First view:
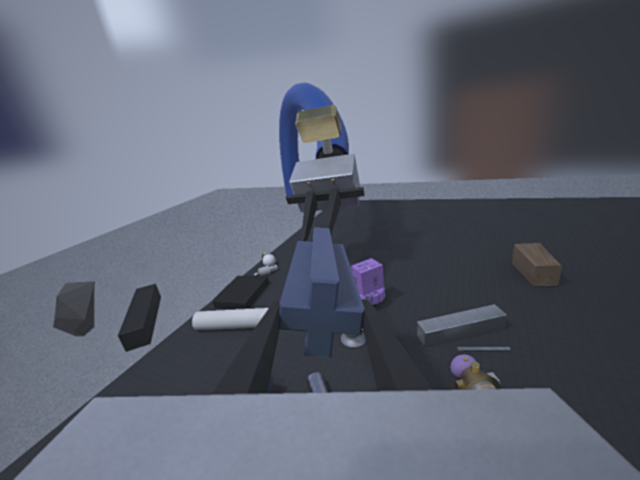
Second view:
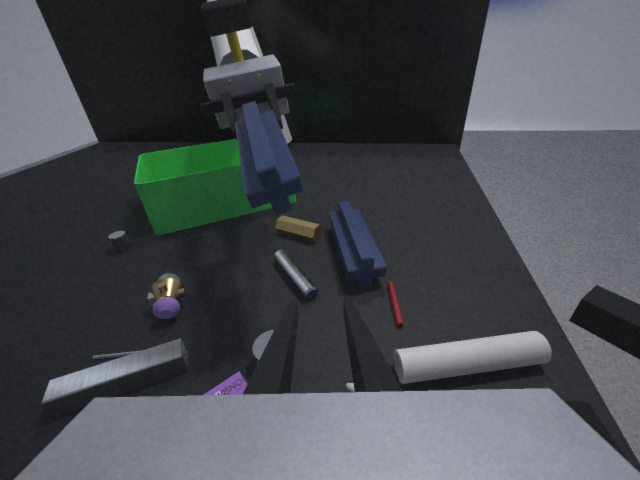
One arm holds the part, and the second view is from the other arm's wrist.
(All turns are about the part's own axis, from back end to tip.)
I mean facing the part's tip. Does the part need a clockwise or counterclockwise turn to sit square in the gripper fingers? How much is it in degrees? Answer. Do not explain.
5.8° clockwise
